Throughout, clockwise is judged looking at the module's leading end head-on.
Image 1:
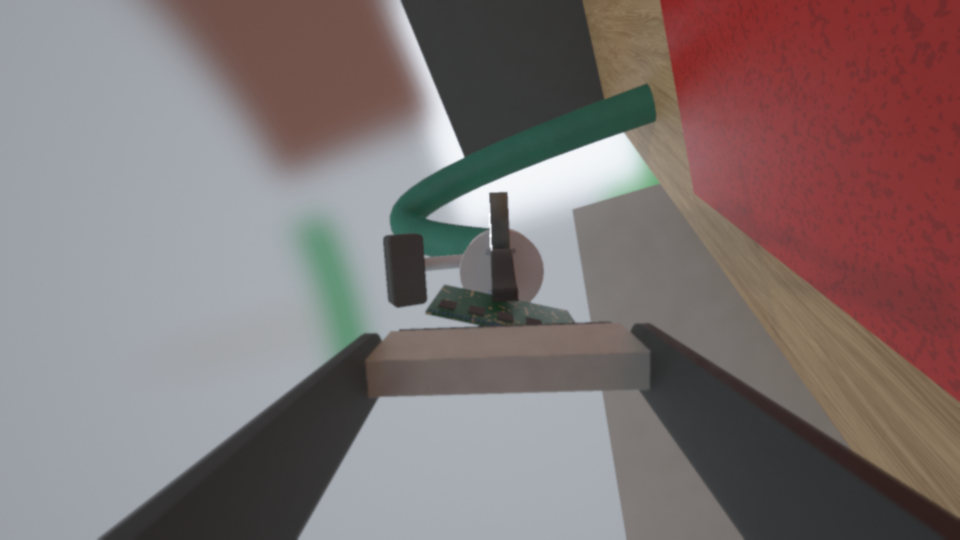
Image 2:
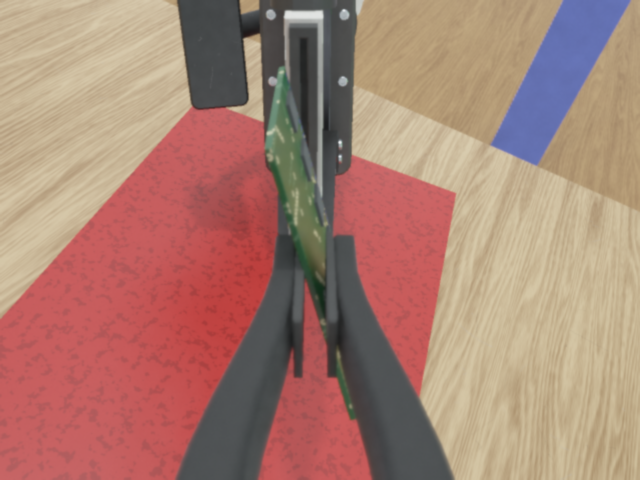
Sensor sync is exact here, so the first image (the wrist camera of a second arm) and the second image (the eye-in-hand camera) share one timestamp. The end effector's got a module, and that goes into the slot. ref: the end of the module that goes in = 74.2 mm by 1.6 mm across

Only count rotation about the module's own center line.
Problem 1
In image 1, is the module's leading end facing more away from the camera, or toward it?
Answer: Toward
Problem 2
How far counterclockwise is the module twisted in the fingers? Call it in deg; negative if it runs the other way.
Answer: -15
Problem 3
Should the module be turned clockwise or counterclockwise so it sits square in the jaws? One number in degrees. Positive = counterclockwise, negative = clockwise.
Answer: 15
